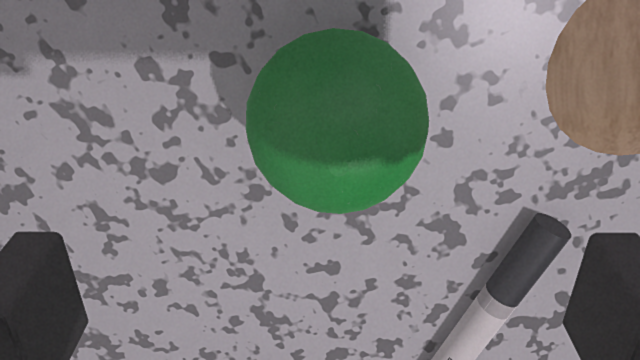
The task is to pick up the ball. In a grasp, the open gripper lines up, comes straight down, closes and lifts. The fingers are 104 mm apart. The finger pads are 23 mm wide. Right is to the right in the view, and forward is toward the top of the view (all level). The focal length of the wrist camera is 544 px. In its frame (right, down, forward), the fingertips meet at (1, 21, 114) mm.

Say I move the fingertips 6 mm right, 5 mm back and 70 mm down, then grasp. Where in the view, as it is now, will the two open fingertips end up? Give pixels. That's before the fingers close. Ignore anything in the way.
(181, 147) and (503, 147)

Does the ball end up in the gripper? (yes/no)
yes
